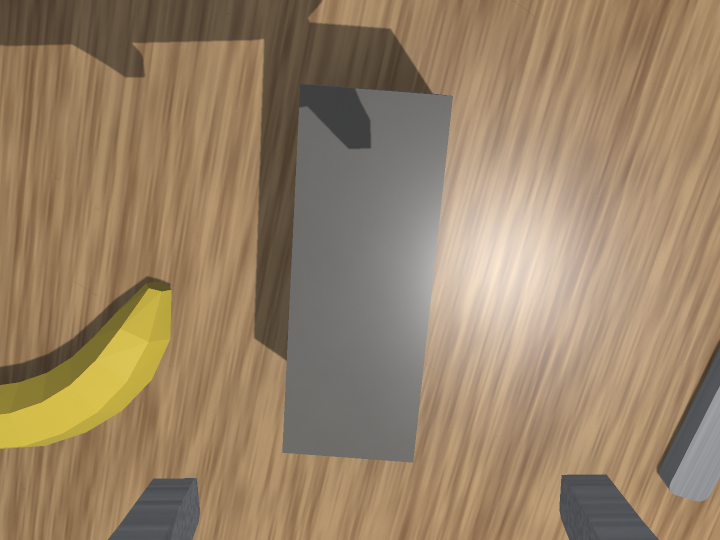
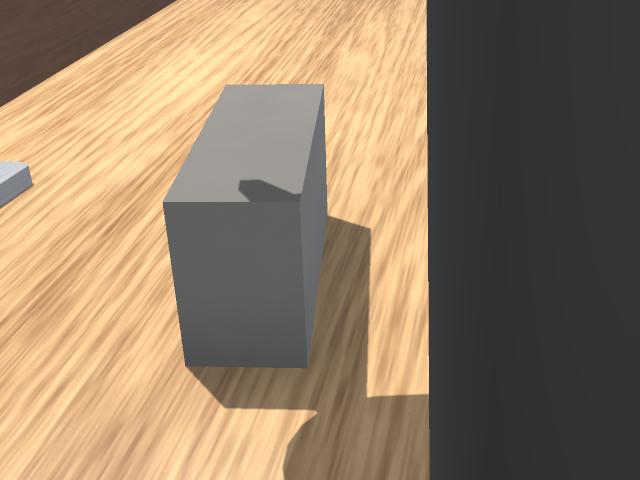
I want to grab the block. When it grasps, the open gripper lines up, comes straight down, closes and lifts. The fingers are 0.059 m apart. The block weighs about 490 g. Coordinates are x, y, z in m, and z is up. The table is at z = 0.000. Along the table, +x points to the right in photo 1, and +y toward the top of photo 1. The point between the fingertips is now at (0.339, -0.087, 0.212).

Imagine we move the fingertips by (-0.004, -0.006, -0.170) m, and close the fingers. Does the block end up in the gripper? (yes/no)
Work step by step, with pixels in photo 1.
Open fingertips: (292, 262) and (435, 260)
Their height above the table: 0.041 m
Way in: clear.
The fingers overlap it by 0.035 m from their tips.
Width at the pads: 0.052 m
Once gripped, the pads press on it about 5° from head-on.
Weight: about 490 g
Center of mass: (362, 261), 0.002 m horizontally from the middle of where it's gripped
The pads can hold that.
Answer: yes
